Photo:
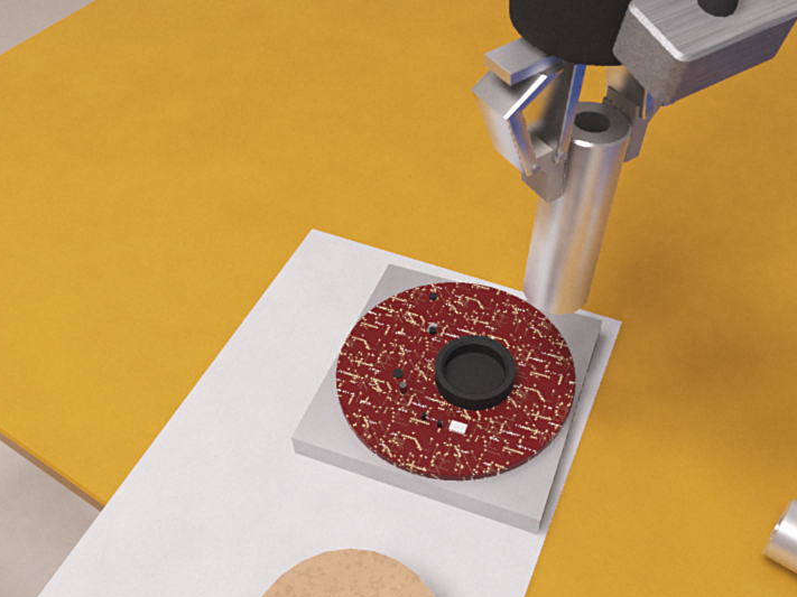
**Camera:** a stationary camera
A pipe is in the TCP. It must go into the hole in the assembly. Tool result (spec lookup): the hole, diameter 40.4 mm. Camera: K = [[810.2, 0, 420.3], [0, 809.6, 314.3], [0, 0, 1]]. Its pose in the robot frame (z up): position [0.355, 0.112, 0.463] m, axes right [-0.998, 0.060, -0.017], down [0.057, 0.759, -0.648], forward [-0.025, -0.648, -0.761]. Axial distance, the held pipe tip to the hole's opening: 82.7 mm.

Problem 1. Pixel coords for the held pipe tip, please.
[555, 290]
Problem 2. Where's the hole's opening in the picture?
[475, 366]
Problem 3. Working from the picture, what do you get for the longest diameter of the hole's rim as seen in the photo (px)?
62 px
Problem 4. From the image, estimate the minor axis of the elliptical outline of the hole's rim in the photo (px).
49 px
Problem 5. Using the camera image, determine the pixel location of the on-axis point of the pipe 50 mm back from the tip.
[570, 223]
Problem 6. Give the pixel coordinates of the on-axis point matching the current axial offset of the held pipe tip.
[479, 279]
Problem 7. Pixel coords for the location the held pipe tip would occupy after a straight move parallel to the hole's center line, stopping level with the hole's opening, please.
[541, 376]
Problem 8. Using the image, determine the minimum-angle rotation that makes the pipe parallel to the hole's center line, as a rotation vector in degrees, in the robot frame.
[-2, 3, 0]
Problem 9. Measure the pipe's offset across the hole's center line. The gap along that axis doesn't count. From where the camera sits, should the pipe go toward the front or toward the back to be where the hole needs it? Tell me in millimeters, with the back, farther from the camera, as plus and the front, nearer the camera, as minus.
+2.2 mm
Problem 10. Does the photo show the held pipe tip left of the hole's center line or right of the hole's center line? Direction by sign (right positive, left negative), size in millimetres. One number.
43.3
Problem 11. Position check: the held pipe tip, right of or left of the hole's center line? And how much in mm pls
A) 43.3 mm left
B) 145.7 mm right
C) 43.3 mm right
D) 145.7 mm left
C
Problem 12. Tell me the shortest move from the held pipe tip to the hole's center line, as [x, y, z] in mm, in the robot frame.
[41.8, -11.4, 0.0]
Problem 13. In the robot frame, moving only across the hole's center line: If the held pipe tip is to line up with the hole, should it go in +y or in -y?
-y
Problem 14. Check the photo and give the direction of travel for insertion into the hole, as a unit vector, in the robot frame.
[0.00, 0.00, -1.00]
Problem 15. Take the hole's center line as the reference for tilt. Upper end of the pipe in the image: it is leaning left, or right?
right
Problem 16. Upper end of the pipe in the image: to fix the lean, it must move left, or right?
left
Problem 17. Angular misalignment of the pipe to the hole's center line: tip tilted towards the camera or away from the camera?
Towards
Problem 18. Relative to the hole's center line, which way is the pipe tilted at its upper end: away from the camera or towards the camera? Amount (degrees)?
Away, 3°
